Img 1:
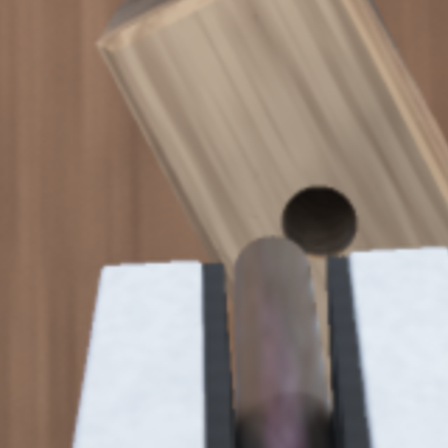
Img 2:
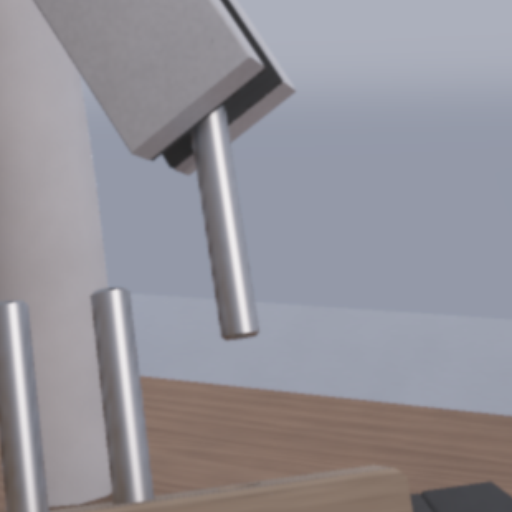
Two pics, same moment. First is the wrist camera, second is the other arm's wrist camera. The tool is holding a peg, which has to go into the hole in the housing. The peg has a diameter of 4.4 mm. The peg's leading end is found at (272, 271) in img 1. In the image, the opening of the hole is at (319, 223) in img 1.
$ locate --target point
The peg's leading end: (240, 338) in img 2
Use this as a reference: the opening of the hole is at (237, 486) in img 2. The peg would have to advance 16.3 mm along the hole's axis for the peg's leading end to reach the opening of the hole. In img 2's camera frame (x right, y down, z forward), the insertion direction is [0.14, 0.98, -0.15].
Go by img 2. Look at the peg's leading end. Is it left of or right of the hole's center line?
right
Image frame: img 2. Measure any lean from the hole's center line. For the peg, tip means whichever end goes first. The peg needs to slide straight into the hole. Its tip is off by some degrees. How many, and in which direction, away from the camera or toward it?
2 degrees, away from the camera.
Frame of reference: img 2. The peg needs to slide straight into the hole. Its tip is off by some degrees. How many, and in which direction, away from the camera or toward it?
2 degrees, away from the camera.
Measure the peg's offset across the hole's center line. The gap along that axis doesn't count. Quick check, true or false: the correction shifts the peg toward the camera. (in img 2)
True
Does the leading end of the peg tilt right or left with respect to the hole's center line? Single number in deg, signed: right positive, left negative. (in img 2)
1
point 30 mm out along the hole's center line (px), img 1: (319, 376)
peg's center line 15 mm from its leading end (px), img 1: (278, 355)
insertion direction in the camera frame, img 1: [0.07, -0.09, 0.99]
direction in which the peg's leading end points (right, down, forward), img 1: [0.02, -0.09, 1.00]
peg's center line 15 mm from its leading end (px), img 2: (221, 209)
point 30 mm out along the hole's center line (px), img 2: (203, 220)
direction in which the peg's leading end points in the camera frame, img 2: [0.15, 0.98, -0.11]
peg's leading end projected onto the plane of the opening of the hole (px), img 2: (260, 482)
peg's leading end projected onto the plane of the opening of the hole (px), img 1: (277, 201)
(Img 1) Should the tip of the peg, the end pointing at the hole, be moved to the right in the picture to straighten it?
Yes
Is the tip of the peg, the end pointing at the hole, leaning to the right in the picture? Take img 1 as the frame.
No
